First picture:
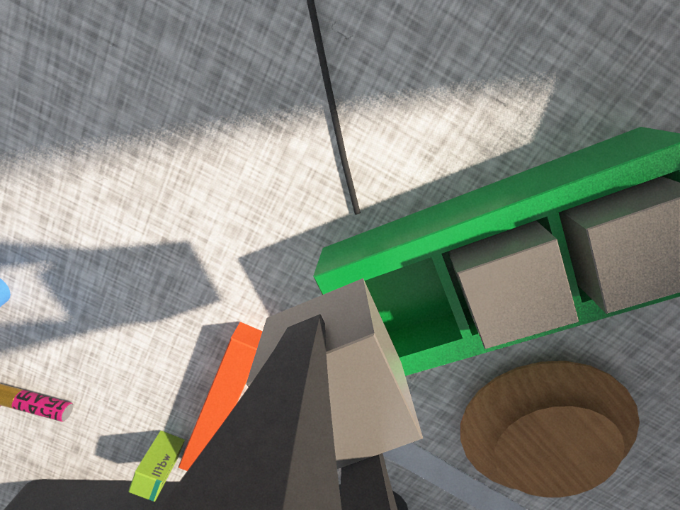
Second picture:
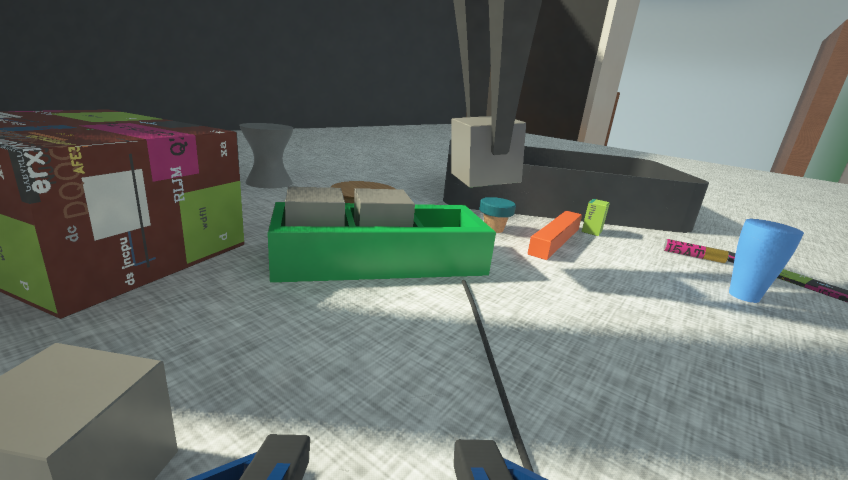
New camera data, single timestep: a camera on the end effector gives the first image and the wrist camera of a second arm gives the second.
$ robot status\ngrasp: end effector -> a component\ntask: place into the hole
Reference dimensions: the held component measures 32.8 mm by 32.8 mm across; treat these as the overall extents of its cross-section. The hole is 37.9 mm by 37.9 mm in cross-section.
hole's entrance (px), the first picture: (401, 314)
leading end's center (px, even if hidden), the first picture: (335, 340)
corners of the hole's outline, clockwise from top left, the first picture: (337, 290), (431, 257), (462, 338), (374, 365)
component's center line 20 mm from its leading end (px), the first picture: (336, 377)
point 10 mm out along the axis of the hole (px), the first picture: (402, 328)
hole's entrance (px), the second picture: (444, 217)
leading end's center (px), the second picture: (485, 177)
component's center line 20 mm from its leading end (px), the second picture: (486, 145)
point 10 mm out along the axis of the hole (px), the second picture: (445, 202)
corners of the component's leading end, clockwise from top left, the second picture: (452, 173), (498, 169), (520, 182), (469, 187)
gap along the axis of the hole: 31 mm
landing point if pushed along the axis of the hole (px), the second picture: (477, 225)
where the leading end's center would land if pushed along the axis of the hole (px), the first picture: (343, 294)
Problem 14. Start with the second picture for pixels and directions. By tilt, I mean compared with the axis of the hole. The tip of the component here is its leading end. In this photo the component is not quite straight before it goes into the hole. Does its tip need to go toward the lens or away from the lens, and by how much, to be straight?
Toward the lens, 3.9°
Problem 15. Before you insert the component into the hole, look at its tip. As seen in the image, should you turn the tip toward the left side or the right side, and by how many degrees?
The left side, 6.3 degrees
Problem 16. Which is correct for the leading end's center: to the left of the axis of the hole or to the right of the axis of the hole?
right
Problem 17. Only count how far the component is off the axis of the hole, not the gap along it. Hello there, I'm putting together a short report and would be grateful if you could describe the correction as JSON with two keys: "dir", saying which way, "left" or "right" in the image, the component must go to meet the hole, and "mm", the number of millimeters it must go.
{"dir": "left", "mm": 23}
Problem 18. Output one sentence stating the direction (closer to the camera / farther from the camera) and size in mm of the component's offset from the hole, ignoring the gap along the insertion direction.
The component is 9 mm closer to the camera.
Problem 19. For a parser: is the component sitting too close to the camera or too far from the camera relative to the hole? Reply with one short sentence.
It is too close to the camera.
